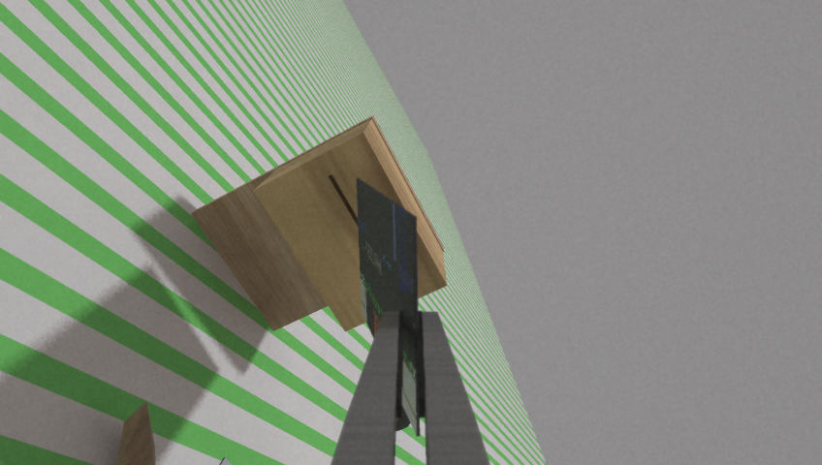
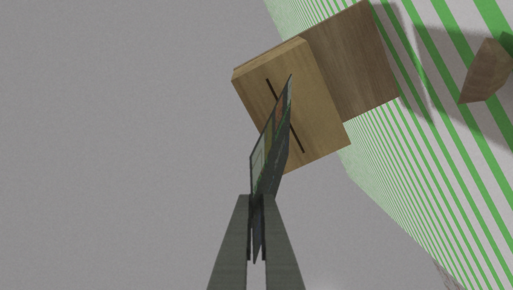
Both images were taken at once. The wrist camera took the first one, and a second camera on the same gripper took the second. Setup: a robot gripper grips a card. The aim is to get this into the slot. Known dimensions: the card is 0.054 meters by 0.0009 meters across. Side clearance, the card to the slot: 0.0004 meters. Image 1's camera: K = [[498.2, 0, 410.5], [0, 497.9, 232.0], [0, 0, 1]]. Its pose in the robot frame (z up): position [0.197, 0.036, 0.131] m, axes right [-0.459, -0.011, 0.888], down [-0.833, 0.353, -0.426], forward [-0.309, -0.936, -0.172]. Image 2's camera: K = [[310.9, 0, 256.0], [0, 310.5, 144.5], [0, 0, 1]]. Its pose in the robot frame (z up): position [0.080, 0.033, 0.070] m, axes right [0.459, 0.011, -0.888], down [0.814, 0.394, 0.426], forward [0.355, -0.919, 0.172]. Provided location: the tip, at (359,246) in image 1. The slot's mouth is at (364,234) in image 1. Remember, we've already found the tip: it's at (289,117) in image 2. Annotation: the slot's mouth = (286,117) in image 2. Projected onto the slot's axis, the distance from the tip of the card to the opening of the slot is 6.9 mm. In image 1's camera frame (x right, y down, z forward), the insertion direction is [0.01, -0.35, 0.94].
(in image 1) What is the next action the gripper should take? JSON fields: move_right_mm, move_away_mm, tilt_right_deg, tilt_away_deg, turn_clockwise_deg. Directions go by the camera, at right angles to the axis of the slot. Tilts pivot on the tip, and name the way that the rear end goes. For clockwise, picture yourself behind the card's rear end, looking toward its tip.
{"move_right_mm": 0.4, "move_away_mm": -2.7, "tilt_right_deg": -12, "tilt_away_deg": 12, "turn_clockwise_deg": -27}
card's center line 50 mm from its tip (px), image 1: (385,284)
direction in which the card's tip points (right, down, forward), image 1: [-0.25, -0.20, 0.95]
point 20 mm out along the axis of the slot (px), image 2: (289,128)
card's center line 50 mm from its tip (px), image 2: (272,163)
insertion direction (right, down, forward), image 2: [-0.01, -0.39, 0.92]
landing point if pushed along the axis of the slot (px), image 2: (288,113)
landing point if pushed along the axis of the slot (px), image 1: (361,239)

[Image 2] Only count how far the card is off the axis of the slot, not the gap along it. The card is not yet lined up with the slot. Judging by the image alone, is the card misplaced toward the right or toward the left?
Toward the right
